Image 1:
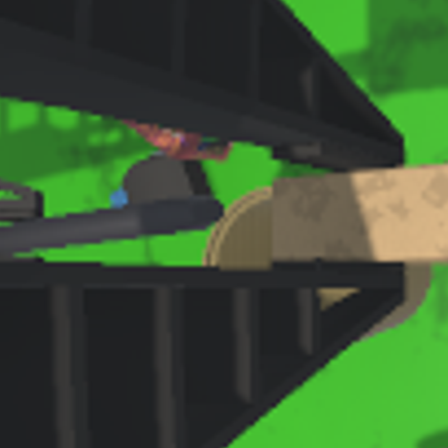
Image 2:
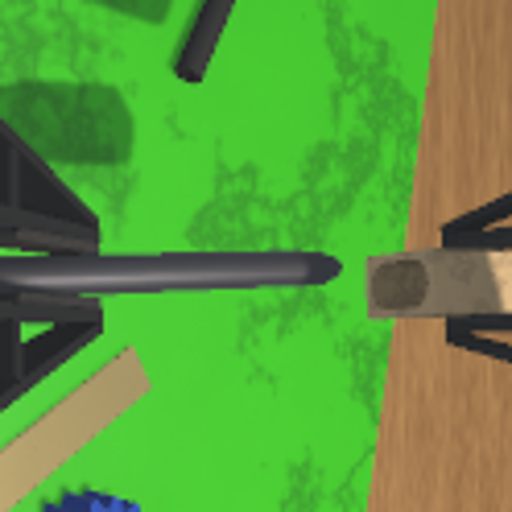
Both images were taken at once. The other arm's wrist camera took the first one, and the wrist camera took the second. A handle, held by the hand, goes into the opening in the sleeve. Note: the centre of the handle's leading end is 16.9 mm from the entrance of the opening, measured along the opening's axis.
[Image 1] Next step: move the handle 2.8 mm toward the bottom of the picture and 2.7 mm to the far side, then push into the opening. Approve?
Not yet. Roll the handle 8 degrees counterclockwise, as seen from its rear end. Then make that move, and slide it straight in.
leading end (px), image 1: [208, 211]
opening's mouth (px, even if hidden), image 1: [314, 224]
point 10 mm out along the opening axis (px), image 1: [258, 228]
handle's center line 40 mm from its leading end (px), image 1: [34, 235]
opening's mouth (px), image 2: [398, 284]
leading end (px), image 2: [327, 266]
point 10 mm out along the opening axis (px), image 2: [351, 284]
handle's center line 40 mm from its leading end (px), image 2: [91, 274]
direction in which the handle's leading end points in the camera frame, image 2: [0.77, -0.05, 0.63]
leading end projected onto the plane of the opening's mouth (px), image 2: [410, 268]
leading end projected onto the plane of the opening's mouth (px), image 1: [300, 203]
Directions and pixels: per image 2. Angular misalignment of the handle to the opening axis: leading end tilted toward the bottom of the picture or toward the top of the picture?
up
